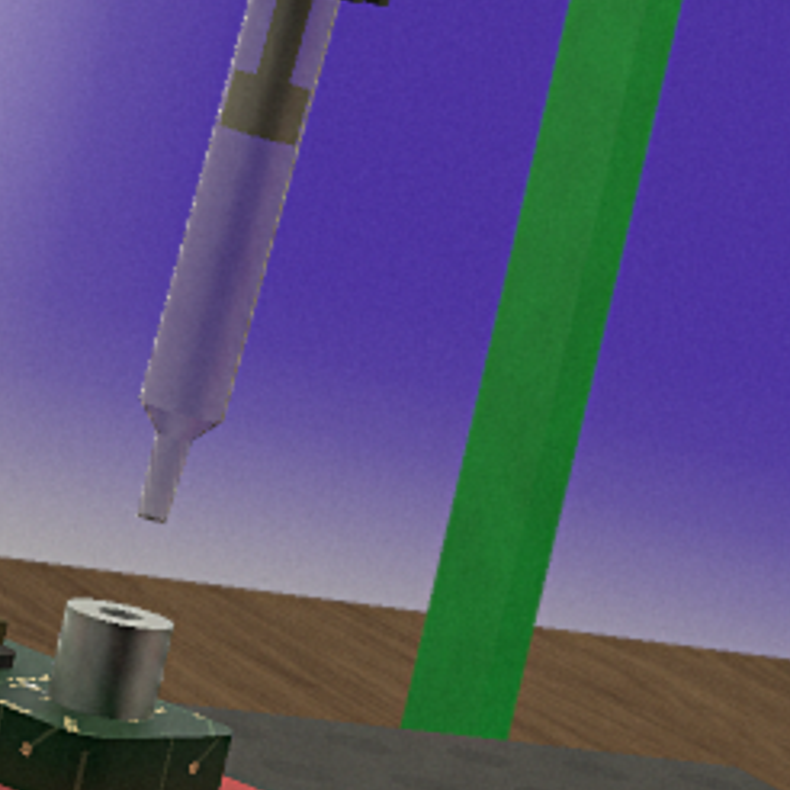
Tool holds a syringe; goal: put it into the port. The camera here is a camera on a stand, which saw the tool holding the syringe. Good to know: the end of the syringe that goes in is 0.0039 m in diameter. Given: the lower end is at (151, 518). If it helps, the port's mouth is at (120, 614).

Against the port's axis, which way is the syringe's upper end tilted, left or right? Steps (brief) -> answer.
Lower end at (151, 518)
50 mm back along its center line: (275, 70)
If it were straight, that would be at (253, 65)
The difference has a component of 22.3 px right
At about 9.43 px/mm, that's 22.3 / 9.43 = 2.4 mm
Its upper end leans asin(2.4 / 50) = 3° that way, so its lower end points left
Final answer: Right
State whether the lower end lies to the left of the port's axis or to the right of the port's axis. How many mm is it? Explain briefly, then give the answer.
Lower end at (151, 518), port at (120, 614)
Gap along the axis ≈ 10.6 mm
Pushed straight in, it lands at (129, 613)
Its miss has a component of 8.9 px right
Scale that way ≈ 9.33 px/mm
Offset = 8.9 / 9.33 = 1.0 mm
Final answer: Right, 1.0 mm
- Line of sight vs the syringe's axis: 82°
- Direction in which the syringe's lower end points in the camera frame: [-0.27, 0.96, 0.10]
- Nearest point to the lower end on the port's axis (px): (142, 518)
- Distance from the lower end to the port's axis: 1.8 mm
